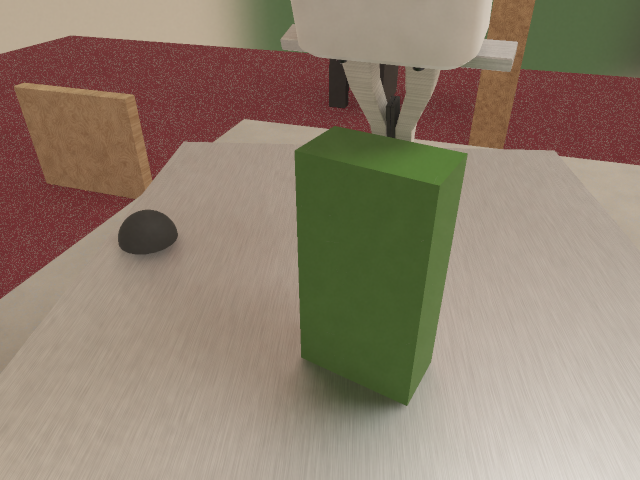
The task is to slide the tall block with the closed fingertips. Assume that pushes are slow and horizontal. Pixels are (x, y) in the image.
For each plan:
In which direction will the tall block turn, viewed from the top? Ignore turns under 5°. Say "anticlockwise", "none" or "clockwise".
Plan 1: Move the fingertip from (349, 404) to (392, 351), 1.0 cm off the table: anticlockwise
